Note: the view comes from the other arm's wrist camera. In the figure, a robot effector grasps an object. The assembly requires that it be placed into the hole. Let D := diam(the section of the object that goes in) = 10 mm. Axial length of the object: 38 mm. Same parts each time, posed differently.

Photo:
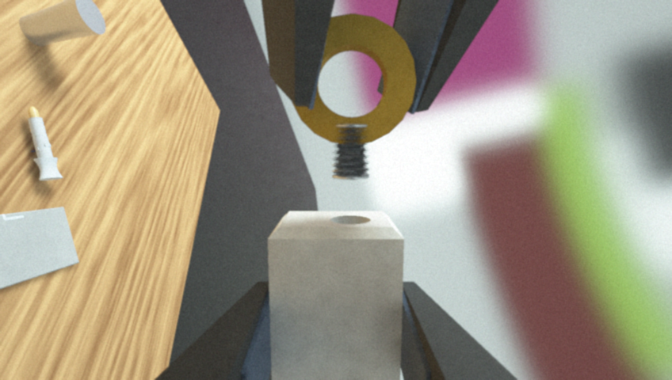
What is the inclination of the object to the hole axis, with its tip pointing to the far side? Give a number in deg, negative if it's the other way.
0.2

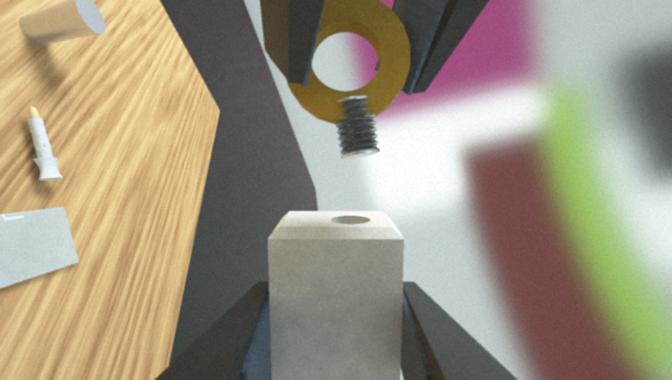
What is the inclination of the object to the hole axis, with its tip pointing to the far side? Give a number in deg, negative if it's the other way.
-8.4

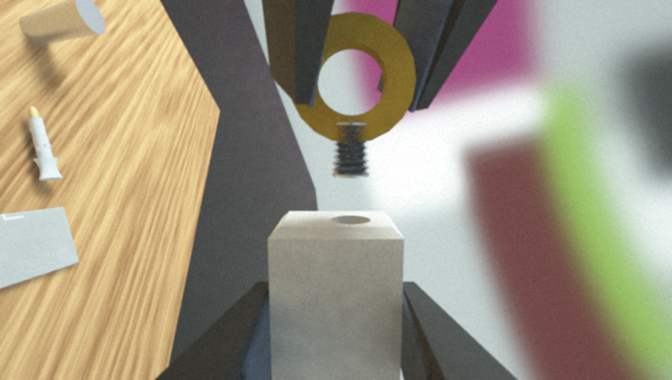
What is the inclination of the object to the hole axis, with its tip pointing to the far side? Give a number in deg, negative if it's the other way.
0.0

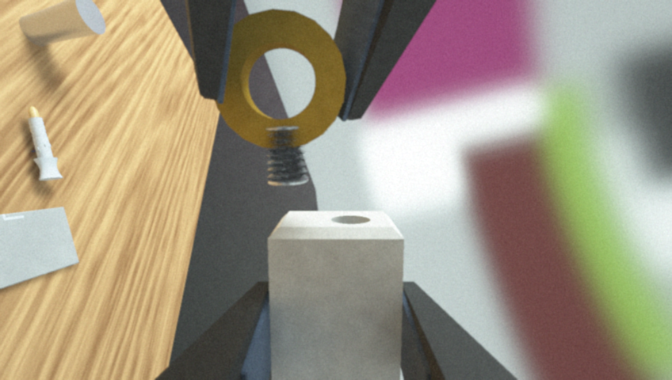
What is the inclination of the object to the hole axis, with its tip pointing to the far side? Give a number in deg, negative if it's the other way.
1.4
